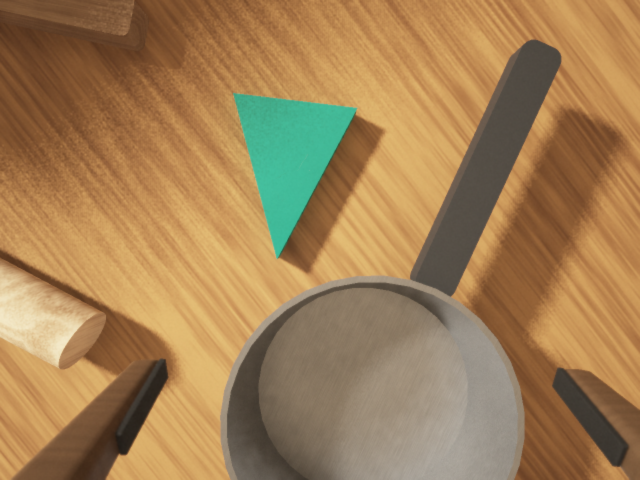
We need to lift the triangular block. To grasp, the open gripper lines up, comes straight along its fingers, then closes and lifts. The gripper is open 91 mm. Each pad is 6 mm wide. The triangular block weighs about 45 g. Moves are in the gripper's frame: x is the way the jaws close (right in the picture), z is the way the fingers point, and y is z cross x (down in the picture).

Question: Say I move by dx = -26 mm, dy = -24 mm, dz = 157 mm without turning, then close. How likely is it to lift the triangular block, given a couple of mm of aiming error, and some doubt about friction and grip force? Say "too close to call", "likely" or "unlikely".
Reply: unlikely

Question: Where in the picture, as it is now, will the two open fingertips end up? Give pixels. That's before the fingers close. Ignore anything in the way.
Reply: (217, 154) and (372, 158)

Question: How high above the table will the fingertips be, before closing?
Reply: 18 mm
